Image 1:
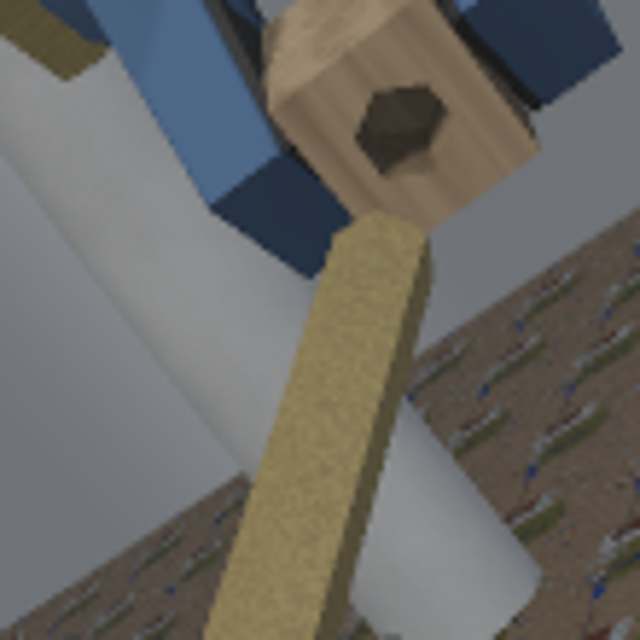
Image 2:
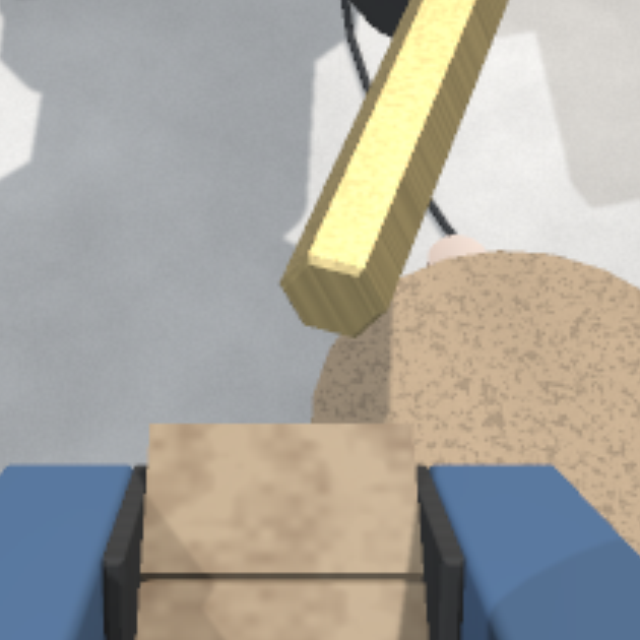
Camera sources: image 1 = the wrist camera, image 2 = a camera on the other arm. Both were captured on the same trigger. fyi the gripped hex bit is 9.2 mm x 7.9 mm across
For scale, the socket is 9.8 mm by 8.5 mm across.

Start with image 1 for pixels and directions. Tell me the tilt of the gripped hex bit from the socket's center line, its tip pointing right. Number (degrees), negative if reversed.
16

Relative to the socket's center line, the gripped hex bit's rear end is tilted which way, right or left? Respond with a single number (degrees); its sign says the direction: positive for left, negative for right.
16

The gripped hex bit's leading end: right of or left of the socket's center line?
left

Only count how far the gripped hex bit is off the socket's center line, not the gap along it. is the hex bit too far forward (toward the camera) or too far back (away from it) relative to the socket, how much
too far back, 1.8 mm

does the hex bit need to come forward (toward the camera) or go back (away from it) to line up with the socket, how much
forward, 1.8 mm

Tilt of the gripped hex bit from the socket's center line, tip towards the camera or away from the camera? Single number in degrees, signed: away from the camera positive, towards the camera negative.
-9
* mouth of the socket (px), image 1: (405, 131)
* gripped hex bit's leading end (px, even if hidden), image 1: (386, 251)
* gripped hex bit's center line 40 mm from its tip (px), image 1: (290, 573)
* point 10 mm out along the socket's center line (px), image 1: (415, 173)
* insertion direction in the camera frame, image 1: [-0.02, -0.58, 0.81]
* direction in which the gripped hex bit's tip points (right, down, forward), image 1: [0.22, -0.72, 0.66]
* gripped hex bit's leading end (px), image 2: (330, 301)
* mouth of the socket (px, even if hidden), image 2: (280, 507)
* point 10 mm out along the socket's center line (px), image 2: (279, 402)
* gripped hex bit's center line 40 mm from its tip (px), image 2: (449, 23)
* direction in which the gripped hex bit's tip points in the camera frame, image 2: [-0.31, 0.77, -0.56]
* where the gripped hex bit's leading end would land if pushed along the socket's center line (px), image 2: (338, 507)
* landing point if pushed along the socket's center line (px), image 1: (369, 159)

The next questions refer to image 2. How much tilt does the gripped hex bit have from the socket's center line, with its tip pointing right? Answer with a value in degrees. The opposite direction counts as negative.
-18
